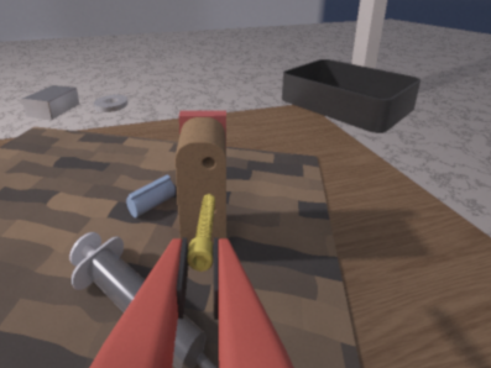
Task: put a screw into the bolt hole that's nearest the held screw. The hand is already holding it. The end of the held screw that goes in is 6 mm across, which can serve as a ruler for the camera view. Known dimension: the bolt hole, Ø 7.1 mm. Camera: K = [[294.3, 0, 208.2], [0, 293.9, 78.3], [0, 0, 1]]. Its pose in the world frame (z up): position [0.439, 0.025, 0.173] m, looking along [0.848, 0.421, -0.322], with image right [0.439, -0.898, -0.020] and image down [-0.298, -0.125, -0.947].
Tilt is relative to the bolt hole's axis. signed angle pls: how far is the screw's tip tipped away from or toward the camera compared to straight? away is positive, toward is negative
+7.6°
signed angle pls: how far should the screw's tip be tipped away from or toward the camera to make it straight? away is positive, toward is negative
-7.6°
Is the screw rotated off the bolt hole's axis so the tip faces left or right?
Right
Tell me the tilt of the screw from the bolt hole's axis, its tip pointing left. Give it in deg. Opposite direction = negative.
-4.1
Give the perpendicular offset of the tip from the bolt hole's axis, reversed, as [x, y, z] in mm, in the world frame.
[-0.5, 1.0, -1.2]
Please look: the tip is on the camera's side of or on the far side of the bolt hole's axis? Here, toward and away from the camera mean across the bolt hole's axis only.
Camera's side
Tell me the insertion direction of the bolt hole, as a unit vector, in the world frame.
[0.91, 0.41, 0.00]
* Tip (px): [209, 199]
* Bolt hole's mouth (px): [208, 163]
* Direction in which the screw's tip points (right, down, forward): [0.09, -0.19, 0.98]
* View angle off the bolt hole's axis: 34.9 deg
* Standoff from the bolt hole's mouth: 30.0 mm
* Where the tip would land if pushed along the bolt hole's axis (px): [210, 161]
